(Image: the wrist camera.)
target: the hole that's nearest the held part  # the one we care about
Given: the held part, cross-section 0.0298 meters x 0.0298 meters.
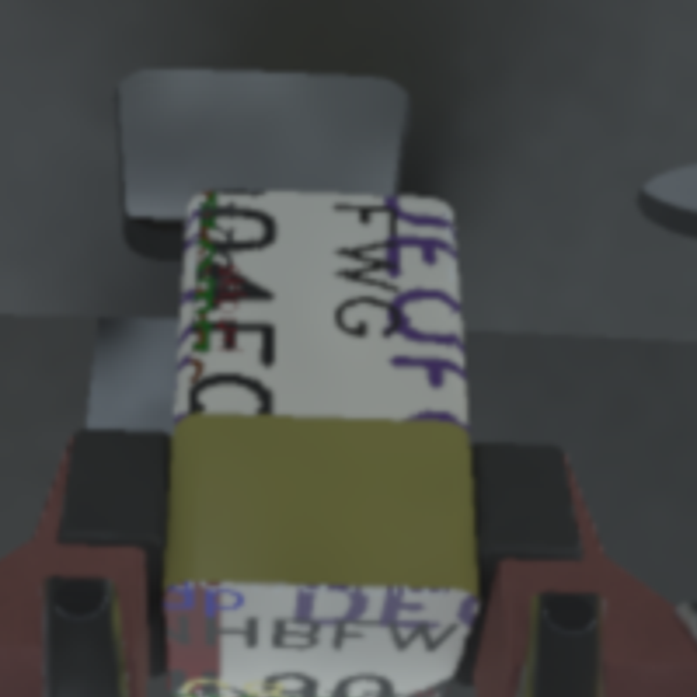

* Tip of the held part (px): (315, 276)
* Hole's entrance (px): (259, 174)
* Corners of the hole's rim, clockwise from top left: (112, 68), (416, 79), (387, 269), (124, 260)
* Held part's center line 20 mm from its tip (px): (315, 417)
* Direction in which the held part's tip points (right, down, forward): [0.02, -0.86, 0.51]
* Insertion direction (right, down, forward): [0.02, -0.86, 0.51]
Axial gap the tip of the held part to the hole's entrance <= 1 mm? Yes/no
No
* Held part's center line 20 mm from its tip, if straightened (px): (314, 417)
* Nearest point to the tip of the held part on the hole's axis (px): (258, 214)
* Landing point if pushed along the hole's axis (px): (315, 237)
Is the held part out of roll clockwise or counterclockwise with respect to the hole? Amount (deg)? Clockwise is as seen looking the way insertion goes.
0°
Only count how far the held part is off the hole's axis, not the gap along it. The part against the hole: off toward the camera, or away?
away
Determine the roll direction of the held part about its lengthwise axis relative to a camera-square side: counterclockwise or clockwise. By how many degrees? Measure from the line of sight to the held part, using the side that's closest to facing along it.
3° clockwise
